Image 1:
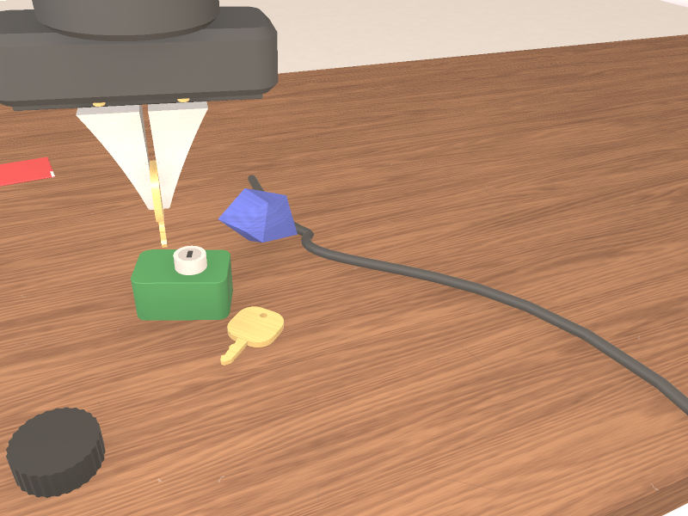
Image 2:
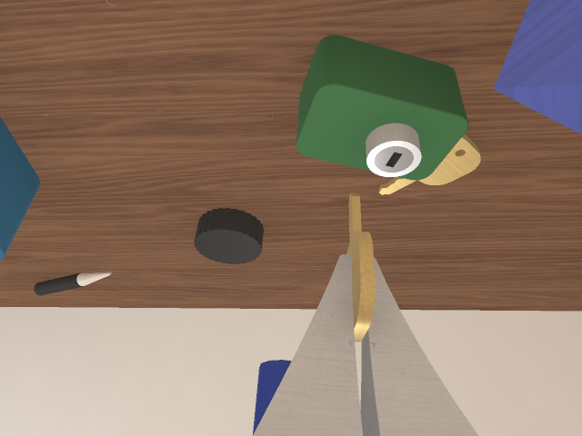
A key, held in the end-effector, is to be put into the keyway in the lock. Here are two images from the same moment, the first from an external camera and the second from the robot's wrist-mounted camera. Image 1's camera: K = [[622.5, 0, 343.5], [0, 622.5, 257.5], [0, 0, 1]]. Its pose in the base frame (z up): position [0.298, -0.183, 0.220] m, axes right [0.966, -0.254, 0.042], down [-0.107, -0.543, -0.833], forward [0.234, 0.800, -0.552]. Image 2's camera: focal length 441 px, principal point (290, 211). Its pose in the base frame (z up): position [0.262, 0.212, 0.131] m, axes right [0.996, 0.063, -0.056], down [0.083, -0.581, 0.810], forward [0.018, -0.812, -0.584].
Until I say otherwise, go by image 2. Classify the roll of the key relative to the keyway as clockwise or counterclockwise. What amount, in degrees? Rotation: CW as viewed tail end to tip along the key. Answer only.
11 degrees counterclockwise

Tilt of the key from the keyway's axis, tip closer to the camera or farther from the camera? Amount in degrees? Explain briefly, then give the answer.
If it were straight, the key would be seen about 52° from end-on
It's seen about 52° from end-on
Its tail end leans 52 - 52 = 0°
So: 0 degrees

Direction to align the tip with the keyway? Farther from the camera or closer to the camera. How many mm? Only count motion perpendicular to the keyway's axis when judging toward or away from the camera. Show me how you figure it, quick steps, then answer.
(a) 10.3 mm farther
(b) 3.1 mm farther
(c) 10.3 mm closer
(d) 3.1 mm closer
Image 2: tip at (353, 194), keyway at (393, 159)
Image 1: tip at (164, 246), keyway at (189, 254)
Let g be the gap along the axis, d the offset away from image 2's camera, and s the offset to the right in image 2
s ≈ -13.3 mm
In image 2 it looks 9.4 mm out along the axis: 0.74 g + 0.67 d + 0.04 s = 9.4
In image 1 it looks 5.4 mm out along the axis: 0.84 g - 0.52 d + 0.14 s = 5.4
Solving: g = 10.6 mm, d = 3.1 mm
So: d
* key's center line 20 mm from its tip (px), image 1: (160, 212)
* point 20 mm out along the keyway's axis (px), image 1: (186, 222)
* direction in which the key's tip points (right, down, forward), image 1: [-0.04, 0.83, 0.55]
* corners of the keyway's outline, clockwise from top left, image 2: (394, 151), (402, 153), (393, 167), (385, 165)
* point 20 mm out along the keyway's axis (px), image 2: (399, 210)
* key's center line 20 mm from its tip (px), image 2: (355, 248)
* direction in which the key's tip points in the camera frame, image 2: [0.06, -0.81, 0.58]
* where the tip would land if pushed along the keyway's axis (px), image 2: (352, 169)
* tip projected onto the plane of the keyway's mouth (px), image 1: (167, 263)

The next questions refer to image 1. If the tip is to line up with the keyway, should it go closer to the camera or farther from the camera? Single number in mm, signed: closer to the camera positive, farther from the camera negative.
-6.2

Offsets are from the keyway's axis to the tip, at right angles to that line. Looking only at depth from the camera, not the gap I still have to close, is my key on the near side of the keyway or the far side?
It's on the near side.

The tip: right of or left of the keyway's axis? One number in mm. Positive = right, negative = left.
-12.2

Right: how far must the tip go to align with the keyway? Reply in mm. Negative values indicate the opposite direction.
12.2
